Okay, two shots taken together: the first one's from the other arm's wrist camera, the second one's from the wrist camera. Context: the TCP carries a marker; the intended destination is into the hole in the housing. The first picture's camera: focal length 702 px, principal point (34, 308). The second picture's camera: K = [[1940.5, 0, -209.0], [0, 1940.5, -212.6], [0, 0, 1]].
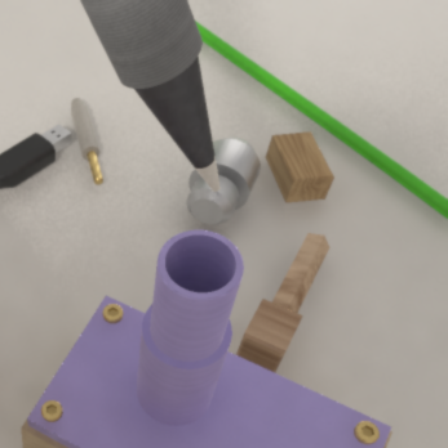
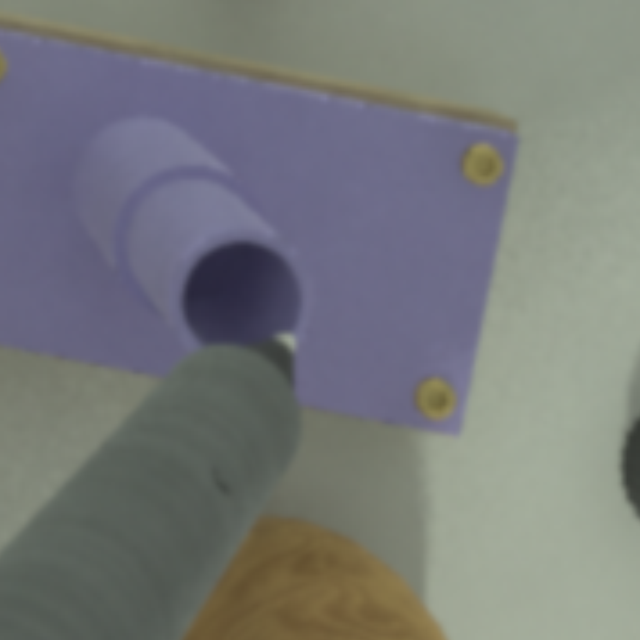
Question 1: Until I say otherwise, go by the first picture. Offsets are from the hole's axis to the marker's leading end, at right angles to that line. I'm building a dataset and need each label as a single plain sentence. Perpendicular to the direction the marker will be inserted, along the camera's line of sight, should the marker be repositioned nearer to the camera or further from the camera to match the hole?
It should be repositioned nearer to the camera.
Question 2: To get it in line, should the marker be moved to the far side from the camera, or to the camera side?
To the camera side, 1.6 mm.
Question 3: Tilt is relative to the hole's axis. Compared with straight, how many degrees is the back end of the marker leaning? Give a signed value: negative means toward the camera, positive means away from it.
+3°
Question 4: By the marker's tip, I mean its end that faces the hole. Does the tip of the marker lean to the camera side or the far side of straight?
It leans to the camera side, by 3°.
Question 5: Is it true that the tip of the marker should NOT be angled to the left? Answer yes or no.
no
